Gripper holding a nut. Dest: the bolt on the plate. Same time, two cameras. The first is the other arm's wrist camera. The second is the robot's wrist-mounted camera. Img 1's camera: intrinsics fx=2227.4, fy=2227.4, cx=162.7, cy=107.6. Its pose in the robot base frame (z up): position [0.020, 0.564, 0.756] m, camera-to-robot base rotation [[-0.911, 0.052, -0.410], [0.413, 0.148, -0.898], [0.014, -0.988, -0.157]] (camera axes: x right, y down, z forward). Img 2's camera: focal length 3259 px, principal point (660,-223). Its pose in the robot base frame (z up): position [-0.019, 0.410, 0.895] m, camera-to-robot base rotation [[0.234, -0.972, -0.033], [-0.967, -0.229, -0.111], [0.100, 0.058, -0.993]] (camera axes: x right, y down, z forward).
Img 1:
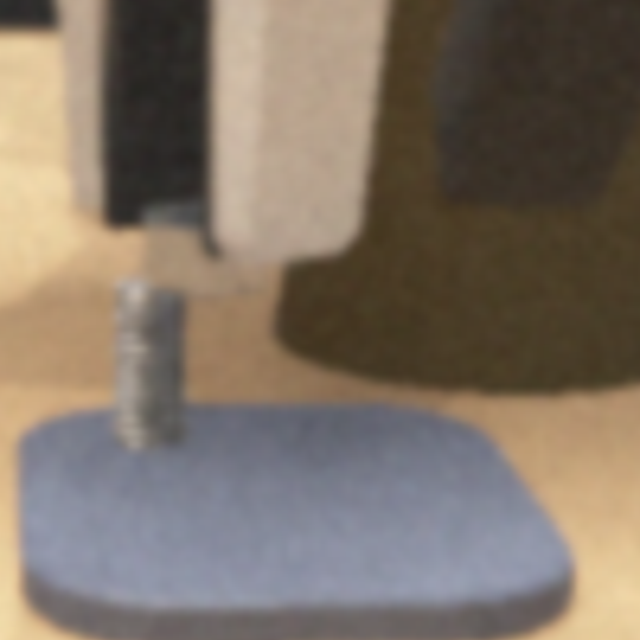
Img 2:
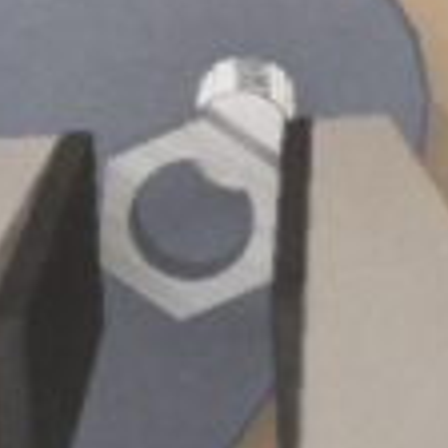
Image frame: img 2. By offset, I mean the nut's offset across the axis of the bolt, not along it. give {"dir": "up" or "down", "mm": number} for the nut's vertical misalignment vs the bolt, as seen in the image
{"dir": "down", "mm": 3}

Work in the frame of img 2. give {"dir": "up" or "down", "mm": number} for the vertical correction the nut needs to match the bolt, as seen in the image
{"dir": "up", "mm": 3}

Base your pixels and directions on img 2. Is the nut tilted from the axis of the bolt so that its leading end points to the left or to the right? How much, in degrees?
right, 2°

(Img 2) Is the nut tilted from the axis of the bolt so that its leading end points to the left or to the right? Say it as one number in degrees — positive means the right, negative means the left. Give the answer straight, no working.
2

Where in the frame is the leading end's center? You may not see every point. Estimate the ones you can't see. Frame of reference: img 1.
(203,281)

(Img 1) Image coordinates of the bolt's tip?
(151,285)

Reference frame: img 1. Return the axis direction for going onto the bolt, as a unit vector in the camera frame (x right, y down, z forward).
[-0.01, 0.99, 0.16]

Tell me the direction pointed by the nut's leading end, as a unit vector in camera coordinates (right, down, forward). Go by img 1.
[-0.04, 0.98, 0.18]

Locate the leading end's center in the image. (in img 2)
(198,201)

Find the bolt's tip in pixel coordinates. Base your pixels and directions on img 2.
(240,140)

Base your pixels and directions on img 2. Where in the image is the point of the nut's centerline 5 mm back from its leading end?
(191,219)

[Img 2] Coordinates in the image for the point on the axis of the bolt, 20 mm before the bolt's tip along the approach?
(229,208)

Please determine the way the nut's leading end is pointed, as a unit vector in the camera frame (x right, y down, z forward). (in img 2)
[-0.07, -0.06, 1.00]

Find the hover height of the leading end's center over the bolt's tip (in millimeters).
0 mm

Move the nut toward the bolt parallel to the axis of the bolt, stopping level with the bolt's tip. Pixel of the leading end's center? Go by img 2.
(198,200)

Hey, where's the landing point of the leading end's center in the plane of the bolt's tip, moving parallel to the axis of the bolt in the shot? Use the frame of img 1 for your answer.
(203,285)

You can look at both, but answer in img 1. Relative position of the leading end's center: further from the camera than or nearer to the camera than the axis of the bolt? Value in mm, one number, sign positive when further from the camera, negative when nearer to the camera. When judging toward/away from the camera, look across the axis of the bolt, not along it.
0

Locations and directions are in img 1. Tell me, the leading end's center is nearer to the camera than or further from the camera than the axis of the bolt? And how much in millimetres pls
0 mm
